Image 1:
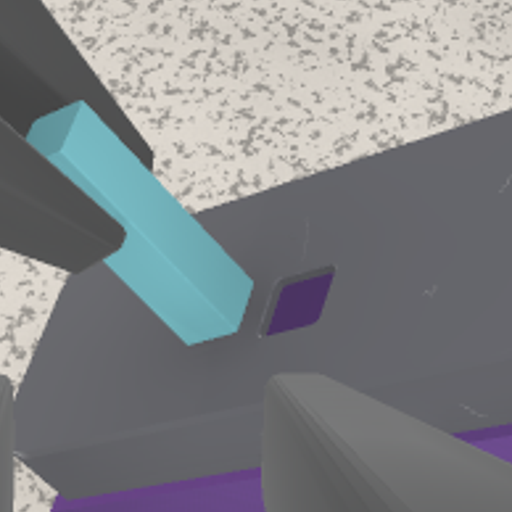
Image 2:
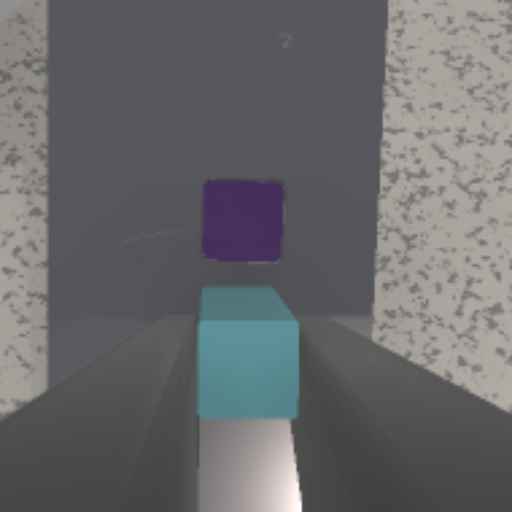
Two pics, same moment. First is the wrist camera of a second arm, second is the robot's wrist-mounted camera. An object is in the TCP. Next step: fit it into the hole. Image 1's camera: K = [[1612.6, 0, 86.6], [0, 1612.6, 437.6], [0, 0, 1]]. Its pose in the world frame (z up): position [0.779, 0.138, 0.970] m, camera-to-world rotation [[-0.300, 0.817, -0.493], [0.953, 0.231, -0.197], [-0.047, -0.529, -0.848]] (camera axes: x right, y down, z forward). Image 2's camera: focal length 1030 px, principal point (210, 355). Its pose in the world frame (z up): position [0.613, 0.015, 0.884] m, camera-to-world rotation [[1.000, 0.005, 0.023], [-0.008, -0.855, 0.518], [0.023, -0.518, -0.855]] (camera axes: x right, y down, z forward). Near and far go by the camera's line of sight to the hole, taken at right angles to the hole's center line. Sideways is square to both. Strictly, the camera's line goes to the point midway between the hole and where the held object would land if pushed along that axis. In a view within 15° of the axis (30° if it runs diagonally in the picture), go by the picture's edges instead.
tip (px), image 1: (220, 313)
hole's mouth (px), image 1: (296, 299)
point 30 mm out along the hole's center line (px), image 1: (182, 179)
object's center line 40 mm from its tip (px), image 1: (66, 155)
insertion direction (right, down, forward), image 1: [0.64, 0.57, 0.52]
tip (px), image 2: (237, 323)
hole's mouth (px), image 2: (243, 221)
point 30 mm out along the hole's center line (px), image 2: (253, 226)
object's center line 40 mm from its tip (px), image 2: (247, 363)
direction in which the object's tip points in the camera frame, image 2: [0.00, -0.15, 0.99]
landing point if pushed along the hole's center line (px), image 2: (237, 322)
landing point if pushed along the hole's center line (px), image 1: (223, 317)
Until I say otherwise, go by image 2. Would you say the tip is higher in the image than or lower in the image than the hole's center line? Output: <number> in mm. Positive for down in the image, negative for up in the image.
15.5
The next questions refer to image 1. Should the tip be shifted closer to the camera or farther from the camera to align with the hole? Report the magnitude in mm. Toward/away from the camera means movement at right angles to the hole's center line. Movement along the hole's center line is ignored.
closer, 11.5 mm
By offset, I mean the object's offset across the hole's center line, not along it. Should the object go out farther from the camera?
No
